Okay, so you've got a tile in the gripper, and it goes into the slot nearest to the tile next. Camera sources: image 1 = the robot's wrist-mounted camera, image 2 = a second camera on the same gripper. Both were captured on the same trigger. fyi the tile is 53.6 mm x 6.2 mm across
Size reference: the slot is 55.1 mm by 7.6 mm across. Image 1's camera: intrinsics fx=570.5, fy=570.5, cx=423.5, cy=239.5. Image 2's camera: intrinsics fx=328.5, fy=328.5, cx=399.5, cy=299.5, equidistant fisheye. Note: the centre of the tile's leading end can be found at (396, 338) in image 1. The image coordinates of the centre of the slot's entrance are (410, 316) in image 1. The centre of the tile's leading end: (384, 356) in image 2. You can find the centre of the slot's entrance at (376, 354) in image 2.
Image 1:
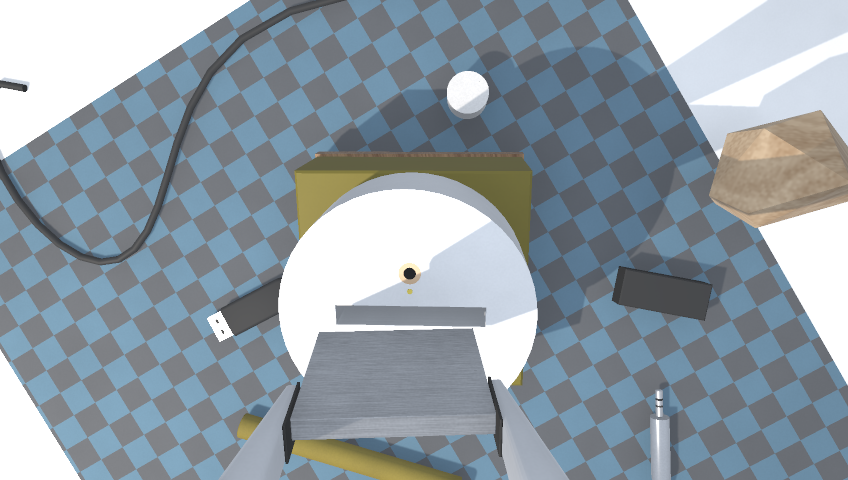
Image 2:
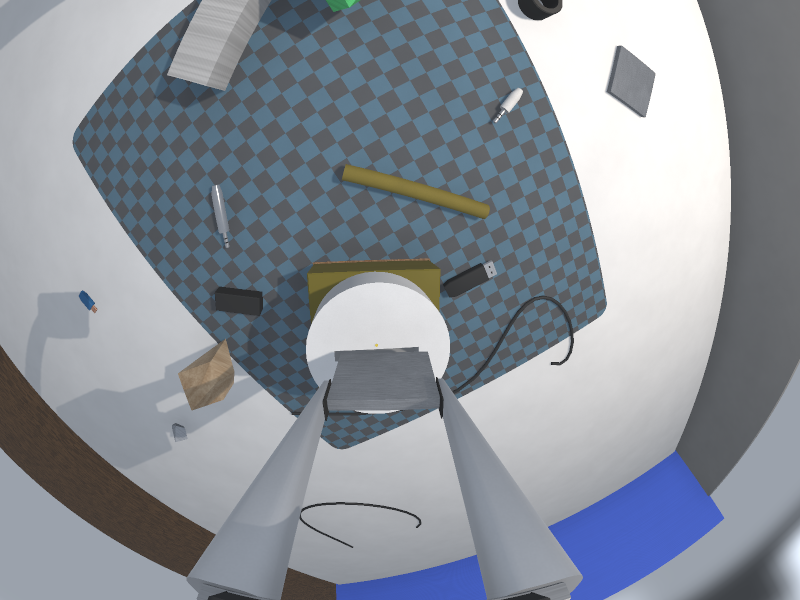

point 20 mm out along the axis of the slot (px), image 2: (378, 368)
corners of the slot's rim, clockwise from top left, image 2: (334, 351), (418, 346), (418, 357), (335, 361)
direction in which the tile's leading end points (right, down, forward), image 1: [-0.03, -0.28, 0.96]
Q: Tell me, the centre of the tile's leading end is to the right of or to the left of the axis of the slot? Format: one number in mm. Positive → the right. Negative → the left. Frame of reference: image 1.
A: -3
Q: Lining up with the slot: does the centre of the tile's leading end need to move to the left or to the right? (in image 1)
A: right
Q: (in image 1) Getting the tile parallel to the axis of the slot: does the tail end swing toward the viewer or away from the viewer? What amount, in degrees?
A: away, 1°
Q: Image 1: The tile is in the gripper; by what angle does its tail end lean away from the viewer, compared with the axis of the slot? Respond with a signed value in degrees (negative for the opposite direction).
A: -1
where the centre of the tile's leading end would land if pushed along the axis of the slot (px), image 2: (382, 349)
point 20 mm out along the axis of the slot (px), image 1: (405, 340)
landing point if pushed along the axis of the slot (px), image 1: (399, 324)
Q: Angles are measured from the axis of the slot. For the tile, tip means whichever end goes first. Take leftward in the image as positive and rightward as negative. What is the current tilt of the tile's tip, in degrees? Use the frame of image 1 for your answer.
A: 5°
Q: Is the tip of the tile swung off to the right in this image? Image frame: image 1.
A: No.
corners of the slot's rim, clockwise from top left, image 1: (335, 305), (485, 307), (485, 327), (336, 324)
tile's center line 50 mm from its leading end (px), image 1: (394, 421)
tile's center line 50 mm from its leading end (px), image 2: (383, 402)
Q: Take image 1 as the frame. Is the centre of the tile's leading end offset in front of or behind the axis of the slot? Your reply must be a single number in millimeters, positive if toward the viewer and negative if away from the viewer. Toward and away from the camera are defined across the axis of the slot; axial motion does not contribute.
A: -4
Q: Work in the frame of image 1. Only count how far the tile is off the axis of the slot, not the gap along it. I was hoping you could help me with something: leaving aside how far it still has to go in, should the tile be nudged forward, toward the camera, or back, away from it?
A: forward
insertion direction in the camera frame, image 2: [-0.12, -0.27, 0.95]
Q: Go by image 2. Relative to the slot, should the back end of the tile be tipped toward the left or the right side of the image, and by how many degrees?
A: Toward the right side, 5 degrees
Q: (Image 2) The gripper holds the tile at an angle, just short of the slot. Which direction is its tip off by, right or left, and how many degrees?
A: Right, 5 degrees
